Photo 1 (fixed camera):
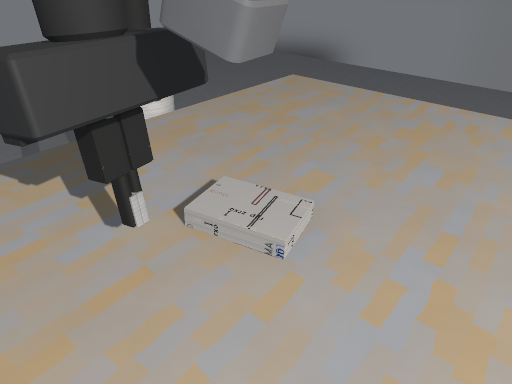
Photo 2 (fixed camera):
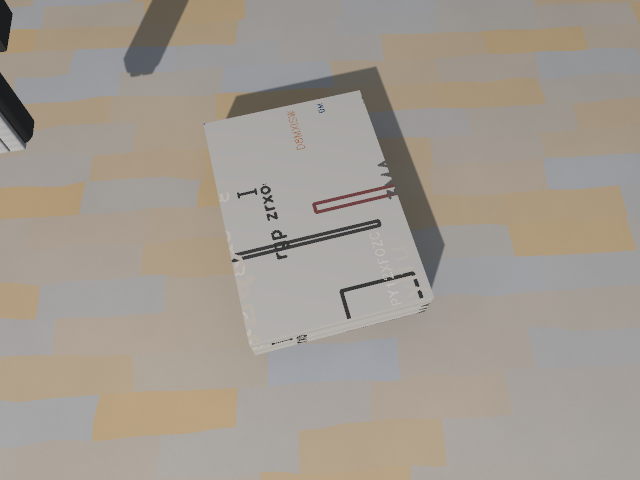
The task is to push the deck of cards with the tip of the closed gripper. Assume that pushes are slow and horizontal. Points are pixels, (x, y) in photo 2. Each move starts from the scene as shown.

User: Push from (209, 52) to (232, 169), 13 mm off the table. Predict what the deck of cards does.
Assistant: It slides, and turns counterclockwise by about 15° (seen from above).

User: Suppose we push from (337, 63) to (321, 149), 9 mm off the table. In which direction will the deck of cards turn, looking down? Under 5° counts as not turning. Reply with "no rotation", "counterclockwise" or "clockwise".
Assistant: no rotation

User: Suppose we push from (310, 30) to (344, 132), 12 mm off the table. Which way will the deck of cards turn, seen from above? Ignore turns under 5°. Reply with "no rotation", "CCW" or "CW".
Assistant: CW
